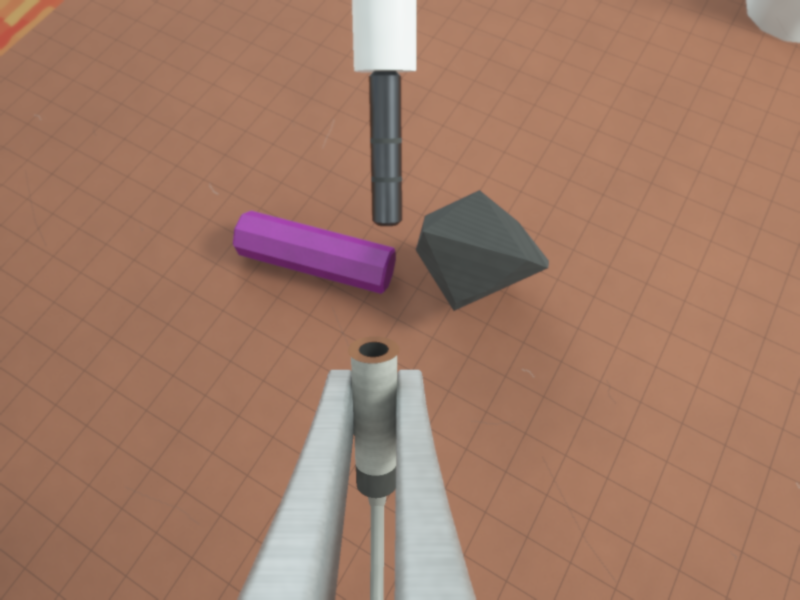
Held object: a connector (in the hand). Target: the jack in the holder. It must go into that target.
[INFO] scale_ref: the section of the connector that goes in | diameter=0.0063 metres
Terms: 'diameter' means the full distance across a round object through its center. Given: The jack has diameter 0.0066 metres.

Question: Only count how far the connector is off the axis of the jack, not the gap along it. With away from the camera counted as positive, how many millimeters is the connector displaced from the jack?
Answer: 7.2 mm

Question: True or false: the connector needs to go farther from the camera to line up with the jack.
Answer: False
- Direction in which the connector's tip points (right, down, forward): [0.01, 0.96, 0.29]

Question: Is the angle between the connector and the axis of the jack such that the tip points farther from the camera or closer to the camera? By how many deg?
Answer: Closer, 10 deg

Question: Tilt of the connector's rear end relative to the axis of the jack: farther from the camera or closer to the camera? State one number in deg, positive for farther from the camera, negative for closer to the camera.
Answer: 10
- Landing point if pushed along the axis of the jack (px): [388, 332]
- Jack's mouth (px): [373, 349]
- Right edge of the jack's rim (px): [388, 349]

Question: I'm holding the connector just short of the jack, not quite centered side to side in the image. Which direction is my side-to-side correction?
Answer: Leftward.
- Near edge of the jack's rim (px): [373, 357]
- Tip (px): [387, 224]
